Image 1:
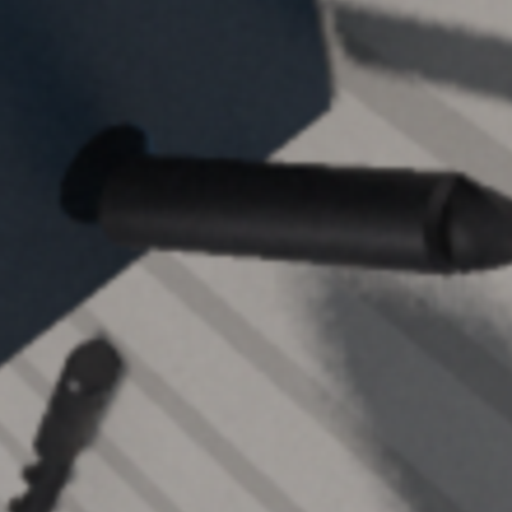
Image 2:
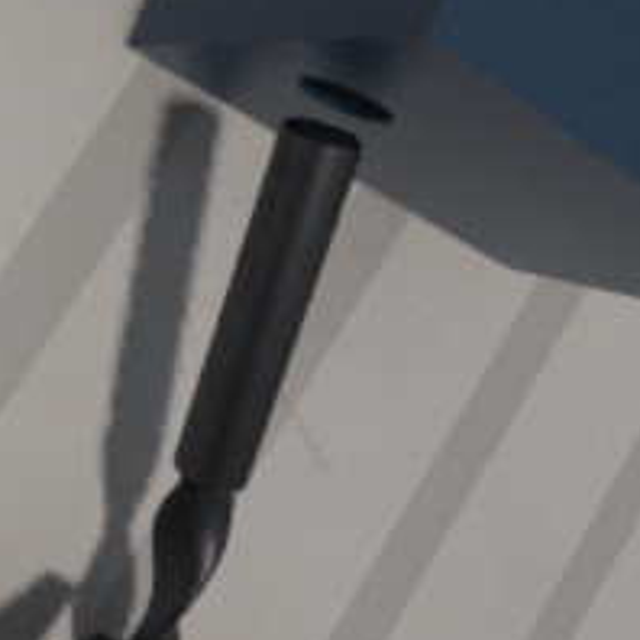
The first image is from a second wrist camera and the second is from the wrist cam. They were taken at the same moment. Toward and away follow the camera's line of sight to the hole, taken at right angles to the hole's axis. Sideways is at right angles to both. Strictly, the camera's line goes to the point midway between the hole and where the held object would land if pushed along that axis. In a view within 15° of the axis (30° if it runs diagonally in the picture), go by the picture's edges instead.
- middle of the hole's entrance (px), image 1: x=108, y=174
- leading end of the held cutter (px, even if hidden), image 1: x=128, y=199
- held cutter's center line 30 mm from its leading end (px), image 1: x=475, y=224
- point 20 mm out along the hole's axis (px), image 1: x=294, y=303
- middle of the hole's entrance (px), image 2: x=344, y=100
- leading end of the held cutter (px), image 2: x=324, y=127
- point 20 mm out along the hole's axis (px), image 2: x=232, y=355
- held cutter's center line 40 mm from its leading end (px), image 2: x=169, y=593
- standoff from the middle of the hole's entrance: 2.5 mm
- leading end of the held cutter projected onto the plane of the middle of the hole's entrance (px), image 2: x=338, y=96
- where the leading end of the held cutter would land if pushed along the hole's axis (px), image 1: x=106, y=184
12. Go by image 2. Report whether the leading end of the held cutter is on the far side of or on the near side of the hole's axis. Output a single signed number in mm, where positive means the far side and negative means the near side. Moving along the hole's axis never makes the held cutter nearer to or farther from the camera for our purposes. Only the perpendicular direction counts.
-0.7
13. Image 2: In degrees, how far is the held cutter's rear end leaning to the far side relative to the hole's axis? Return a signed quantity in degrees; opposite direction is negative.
20.5
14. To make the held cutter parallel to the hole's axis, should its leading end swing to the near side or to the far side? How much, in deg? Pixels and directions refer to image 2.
far side, 20.5°
